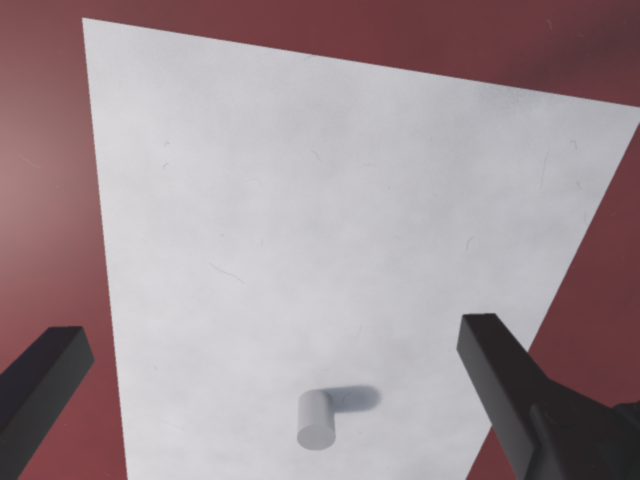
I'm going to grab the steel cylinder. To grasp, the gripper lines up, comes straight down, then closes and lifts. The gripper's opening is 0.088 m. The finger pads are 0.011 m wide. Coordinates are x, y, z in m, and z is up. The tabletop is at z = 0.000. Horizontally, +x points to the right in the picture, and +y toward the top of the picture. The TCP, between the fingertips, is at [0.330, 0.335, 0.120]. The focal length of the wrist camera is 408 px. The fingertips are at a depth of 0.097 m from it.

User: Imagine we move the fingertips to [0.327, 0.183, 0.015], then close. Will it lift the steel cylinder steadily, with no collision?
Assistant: Yes.
